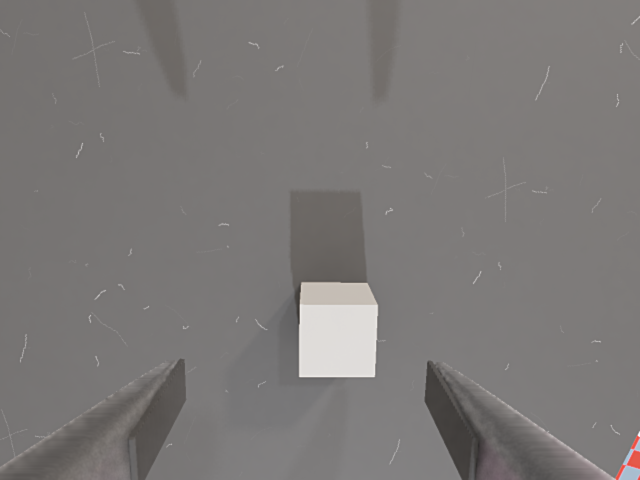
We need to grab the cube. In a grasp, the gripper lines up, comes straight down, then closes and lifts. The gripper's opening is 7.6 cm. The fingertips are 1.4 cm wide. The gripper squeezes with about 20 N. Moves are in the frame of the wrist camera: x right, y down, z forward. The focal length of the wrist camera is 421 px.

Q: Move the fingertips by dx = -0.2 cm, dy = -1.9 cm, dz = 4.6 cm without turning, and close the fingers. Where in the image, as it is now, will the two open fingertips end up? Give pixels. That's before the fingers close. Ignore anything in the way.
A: (214, 297) and (392, 299)

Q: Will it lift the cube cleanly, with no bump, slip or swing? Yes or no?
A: Yes

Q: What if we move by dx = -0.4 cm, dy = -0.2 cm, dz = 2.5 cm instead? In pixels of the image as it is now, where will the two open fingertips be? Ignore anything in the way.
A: (196, 351) and (398, 353)

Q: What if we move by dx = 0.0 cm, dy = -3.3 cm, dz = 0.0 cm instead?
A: (185, 273) and (425, 276)
